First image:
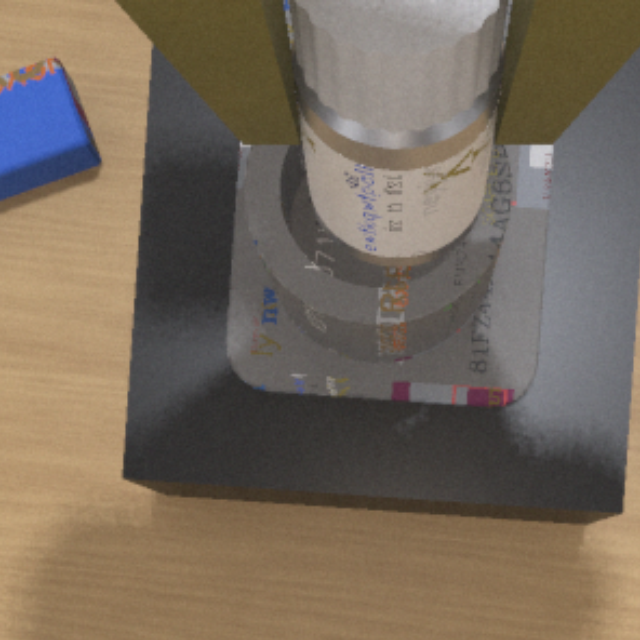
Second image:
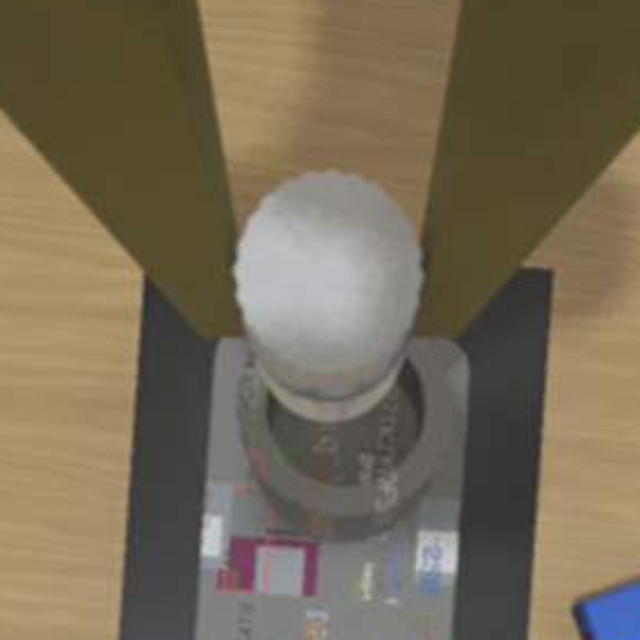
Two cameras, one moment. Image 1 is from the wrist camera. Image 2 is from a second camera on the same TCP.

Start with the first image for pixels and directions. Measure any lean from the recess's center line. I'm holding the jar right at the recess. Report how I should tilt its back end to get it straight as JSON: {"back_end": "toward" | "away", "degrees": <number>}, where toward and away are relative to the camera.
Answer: {"back_end": "toward", "degrees": 11}
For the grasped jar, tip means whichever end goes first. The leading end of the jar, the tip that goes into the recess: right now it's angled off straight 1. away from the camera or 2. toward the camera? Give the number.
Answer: 2
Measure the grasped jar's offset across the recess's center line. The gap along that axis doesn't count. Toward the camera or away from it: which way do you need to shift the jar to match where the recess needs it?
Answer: Away
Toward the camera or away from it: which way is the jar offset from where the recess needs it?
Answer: Toward
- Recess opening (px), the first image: [377, 189]
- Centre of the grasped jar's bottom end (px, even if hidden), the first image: [397, 195]
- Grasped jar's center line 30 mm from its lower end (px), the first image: [398, 45]
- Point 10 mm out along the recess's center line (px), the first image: [376, 162]
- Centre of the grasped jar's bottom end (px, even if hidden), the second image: [329, 351]
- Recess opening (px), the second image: [345, 406]
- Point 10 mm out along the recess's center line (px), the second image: [347, 386]
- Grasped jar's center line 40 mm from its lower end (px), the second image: [328, 281]
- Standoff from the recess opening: 11.7 mm
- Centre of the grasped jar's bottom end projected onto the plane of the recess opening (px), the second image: [329, 377]
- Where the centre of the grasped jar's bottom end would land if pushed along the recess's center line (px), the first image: [397, 224]
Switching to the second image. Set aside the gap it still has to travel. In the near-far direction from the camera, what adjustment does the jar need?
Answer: Move it nearer the camera.
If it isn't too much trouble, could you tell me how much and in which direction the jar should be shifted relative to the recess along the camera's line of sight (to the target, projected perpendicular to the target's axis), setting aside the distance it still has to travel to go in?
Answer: 5.6 mm toward the camera
